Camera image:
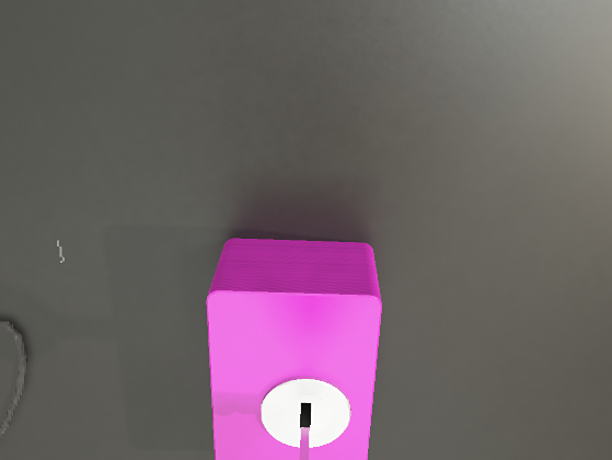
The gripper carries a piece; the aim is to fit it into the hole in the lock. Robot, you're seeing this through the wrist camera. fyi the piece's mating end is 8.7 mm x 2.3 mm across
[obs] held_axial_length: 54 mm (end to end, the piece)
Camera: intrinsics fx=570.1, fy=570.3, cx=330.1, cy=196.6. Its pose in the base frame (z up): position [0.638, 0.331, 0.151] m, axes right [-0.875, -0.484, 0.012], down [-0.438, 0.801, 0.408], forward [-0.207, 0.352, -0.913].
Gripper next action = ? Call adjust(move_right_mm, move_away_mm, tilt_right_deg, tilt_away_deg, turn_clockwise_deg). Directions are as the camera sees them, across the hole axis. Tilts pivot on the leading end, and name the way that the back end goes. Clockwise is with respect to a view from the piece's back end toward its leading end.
adjust(0.0, 0.3, 0, 0, 0)
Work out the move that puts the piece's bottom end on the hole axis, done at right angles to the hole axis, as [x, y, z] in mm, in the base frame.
[-0.1, 0.3, 0.0]
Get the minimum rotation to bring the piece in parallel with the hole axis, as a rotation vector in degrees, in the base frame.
[0, 0, 0]
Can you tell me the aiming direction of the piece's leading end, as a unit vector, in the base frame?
[0.00, 0.00, -1.00]
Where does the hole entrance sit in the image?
(305, 415)
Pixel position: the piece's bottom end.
(305, 431)
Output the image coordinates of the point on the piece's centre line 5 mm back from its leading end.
(304, 446)
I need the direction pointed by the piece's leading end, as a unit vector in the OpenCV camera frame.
[-0.01, -0.41, 0.91]
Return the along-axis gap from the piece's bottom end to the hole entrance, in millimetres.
5.9
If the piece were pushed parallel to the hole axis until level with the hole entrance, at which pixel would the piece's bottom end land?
(305, 414)
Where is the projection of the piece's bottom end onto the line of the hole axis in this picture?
(305, 432)
